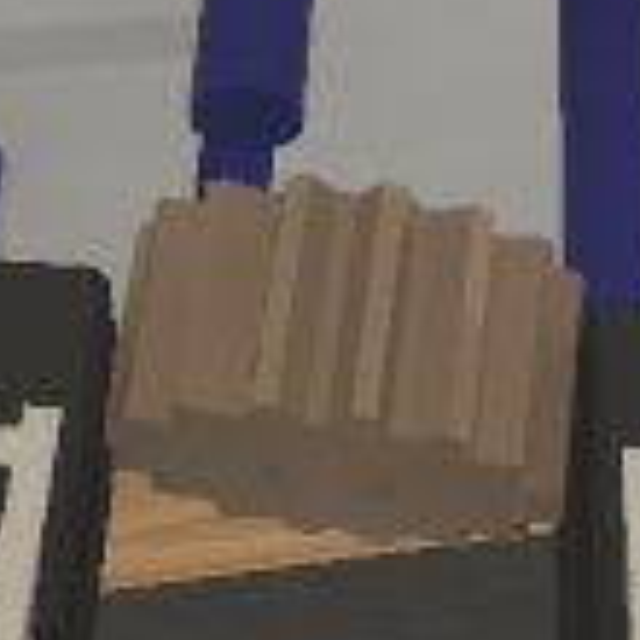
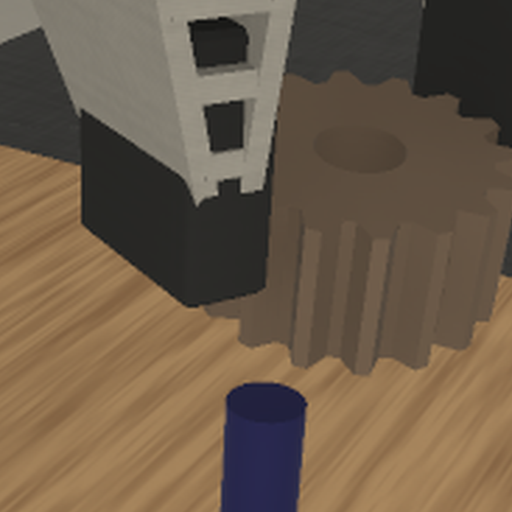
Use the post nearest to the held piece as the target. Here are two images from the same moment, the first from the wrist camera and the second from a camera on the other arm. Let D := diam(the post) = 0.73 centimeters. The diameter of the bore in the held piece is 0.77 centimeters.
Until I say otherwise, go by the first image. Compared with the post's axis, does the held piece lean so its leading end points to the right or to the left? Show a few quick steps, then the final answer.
Leading end at (359, 268)
10 mm back along its center line: (336, 433)
If it were straight, that would be at (350, 426)
The difference has a component of 13.6 px to the left
At about 17.74 px/mm, that's 13.6 / 17.74 = 0.8 mm
Its rear end leans asin(0.8 / 10) = 5° that way, so its leading end points to the right
Answer: Right
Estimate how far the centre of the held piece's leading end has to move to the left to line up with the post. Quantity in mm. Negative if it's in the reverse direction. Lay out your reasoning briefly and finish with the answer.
Leading end at (359, 268), post at (245, 120)
Gap along the axis ≈ 9.9 mm
Pushed straight on, it lands at (367, 126)
Its miss has a component of 121.9 px to the right
Scale that way ≈ 16.12 px/mm
Offset = 121.9 / 16.12 = 7.6 mm
Answer: 7.6
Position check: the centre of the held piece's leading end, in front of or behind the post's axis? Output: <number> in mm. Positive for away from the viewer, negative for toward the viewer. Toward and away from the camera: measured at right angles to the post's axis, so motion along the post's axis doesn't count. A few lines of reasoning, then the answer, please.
The first image: leading end at (359, 268), post at (245, 120)
The second image: leading end at (343, 281), post at (266, 402)
Let g be the gap along the axis, d the offset away from the first image's camera, and s the offset to the right in the first image
s ≈ 7.6 mm
In the first image it looks 8.1 mm out along the axis: 0.85 g + 0.53 d - 0.02 s = 8.1
In the second image it looks 10.9 mm out along the axis: 0.86 g - 0.41 d + 0.29 s = 10.9
Solving: g = 9.9 mm, d = -0.4 mm
Answer: -0.4
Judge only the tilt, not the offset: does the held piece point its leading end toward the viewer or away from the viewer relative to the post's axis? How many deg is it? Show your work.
If it were straight, the held piece would be seen about 62° from end-on
It's seen about 69° from end-on
Its rear end leans 69 - 62 = 7° away from the viewer, so its leading end points toward the viewer
Answer: Toward, 7 degrees
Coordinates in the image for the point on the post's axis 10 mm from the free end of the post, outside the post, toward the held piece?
(231, 262)
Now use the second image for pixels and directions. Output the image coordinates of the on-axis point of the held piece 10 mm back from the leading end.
(356, 179)
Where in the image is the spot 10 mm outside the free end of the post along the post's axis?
(273, 299)
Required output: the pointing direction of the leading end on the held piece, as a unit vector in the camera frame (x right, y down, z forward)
[-0.09, 0.70, 0.71]
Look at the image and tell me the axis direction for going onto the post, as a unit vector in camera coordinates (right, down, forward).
[-0.08, 0.80, 0.60]
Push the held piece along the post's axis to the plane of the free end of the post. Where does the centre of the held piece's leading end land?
(333, 381)
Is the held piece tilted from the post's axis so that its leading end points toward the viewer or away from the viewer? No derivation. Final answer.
Away
